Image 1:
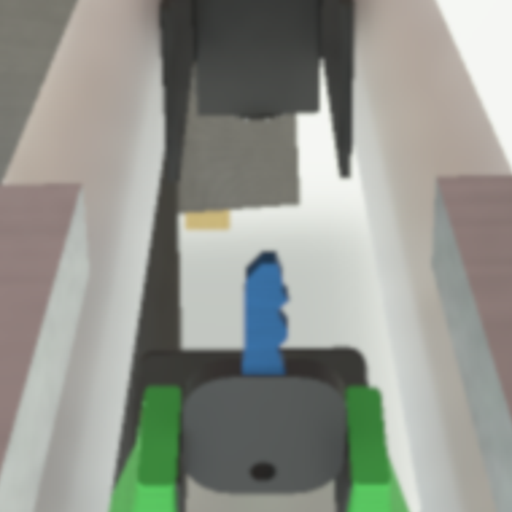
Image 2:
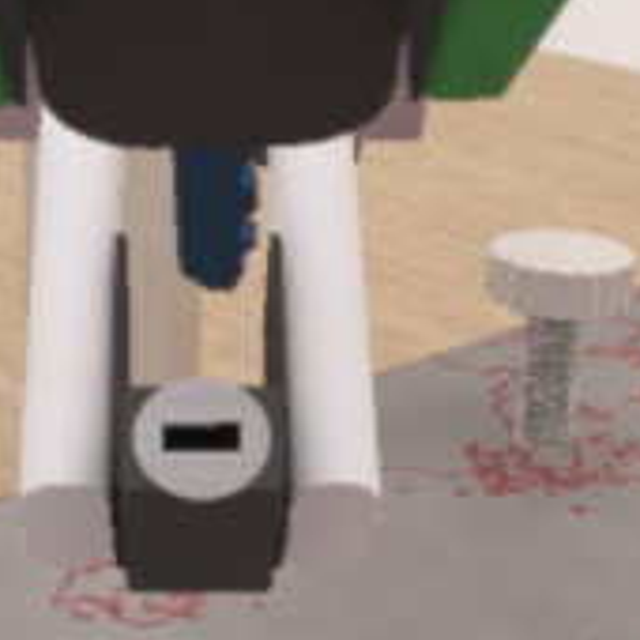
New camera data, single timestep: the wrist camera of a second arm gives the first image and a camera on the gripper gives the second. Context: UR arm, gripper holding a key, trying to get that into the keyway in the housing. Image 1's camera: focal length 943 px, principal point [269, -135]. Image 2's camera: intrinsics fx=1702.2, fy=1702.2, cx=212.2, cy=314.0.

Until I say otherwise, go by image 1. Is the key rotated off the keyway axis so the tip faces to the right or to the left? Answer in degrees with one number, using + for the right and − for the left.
2
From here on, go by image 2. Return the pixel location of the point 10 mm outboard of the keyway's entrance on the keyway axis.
[203, 382]
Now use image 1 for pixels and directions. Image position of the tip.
[269, 257]
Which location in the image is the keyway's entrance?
[258, 90]
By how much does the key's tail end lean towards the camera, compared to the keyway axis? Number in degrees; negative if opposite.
-2
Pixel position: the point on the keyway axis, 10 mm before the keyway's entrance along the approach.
[259, 158]
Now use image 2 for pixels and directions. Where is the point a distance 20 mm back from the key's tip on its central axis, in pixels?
[218, 127]
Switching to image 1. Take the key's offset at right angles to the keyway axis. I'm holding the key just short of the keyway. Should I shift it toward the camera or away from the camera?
I should shift it away from the camera.
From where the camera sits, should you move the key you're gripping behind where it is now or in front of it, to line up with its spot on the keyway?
Behind
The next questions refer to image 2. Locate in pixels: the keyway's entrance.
[201, 437]
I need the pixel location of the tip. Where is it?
[220, 279]
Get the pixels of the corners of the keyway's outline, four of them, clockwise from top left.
[162, 422], [240, 422], [241, 451], [162, 451]
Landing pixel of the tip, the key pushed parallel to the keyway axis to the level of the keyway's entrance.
[214, 429]
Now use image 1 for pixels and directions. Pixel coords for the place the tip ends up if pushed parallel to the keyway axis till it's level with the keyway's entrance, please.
[267, 93]
